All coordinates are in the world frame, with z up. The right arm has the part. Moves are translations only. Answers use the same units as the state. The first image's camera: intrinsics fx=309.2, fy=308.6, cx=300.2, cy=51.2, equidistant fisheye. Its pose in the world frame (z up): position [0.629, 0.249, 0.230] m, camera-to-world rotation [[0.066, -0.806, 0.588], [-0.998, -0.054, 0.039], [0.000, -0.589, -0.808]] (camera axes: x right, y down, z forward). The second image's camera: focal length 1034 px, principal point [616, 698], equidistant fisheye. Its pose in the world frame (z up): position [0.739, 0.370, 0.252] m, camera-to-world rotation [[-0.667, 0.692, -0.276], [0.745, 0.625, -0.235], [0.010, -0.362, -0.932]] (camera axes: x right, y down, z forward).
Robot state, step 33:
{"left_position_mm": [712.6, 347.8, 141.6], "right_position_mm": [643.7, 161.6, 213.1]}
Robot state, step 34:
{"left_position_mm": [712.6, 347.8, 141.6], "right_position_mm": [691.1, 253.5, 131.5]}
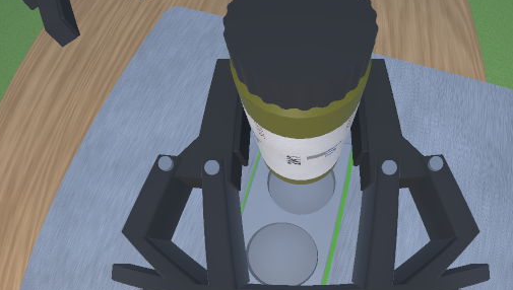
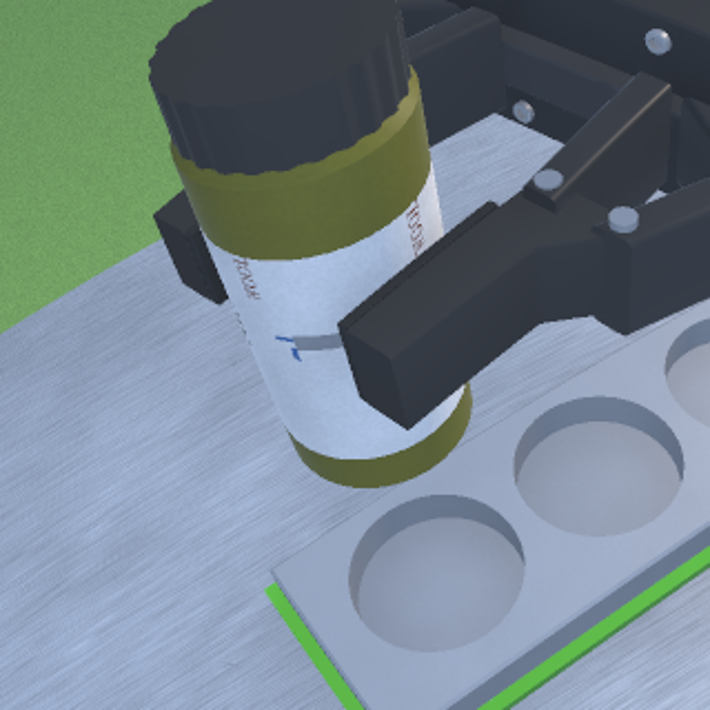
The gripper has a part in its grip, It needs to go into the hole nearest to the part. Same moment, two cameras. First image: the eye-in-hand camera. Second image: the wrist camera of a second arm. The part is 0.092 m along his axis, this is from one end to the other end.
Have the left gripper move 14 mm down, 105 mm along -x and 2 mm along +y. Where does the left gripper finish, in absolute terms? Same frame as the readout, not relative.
[607.6, 349.8, 127.6]
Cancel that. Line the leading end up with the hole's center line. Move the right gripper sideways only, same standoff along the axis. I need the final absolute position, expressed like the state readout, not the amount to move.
[689.1, 252.9, 131.5]
